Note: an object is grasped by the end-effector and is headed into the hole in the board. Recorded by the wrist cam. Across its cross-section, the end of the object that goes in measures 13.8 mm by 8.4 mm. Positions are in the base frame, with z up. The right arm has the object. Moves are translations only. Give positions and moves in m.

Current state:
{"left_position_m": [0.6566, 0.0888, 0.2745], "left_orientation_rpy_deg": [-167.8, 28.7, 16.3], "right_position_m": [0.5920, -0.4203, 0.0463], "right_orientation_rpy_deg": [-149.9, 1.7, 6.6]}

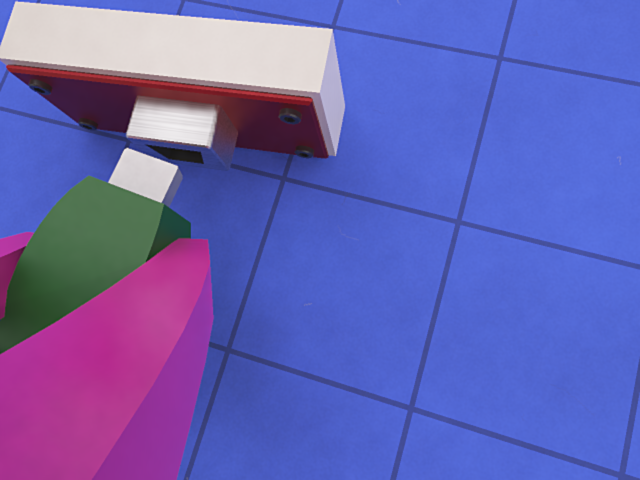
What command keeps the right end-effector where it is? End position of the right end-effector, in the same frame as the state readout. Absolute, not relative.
[0.5920, -0.4203, 0.0463]

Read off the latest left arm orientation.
[-167.8, 28.7, 16.3]
